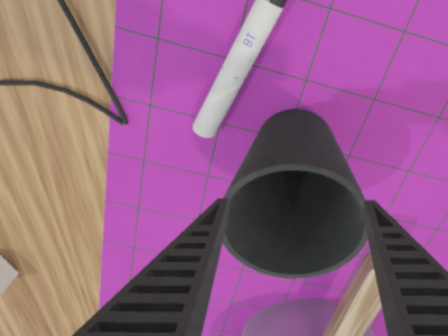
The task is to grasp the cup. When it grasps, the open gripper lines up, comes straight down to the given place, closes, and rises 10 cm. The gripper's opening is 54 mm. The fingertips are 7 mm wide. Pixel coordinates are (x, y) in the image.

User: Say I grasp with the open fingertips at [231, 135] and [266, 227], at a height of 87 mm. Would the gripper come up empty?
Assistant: Yes
